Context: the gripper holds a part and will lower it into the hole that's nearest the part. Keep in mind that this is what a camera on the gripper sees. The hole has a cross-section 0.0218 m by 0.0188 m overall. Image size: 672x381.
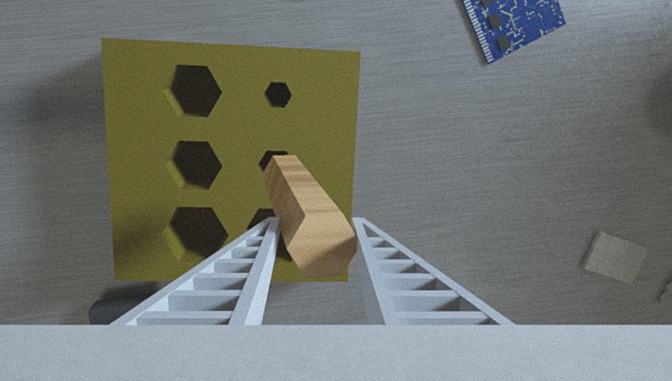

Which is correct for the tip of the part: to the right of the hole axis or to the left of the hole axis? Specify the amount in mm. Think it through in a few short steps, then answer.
Leading end at (284,174), hole at (276,167)
Gap along the axis ≈ 45.1 mm
Pushed straight in, it lands at (284,158)
Its miss has a component of 8.6 px right
Scale that way ≈ 1.84 px/mm
Offset = 8.6 / 1.84 = 4.7 mm
Answer: 4.7 mm right

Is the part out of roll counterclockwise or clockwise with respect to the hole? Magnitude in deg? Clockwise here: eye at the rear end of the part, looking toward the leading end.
2 degrees counterclockwise

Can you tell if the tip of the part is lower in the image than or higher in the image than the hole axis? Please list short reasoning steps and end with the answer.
Leading end at (284,174), hole at (276,167)
Gap along the axis ≈ 45.1 mm
Pushed straight in, it lands at (284,158)
Its miss has a component of 9.6 px toward the top of the picture
Scale that way ≈ 1.81 px/mm
Offset = 9.6 / 1.81 = 5.3 mm
Answer: Higher

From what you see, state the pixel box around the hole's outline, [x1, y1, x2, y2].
[257, 150, 295, 184]

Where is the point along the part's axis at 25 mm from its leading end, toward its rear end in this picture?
(291,187)

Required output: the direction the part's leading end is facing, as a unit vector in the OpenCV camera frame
[-0.21, -0.23, 0.95]

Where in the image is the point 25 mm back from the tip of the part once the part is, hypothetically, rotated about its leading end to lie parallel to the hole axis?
(284,186)
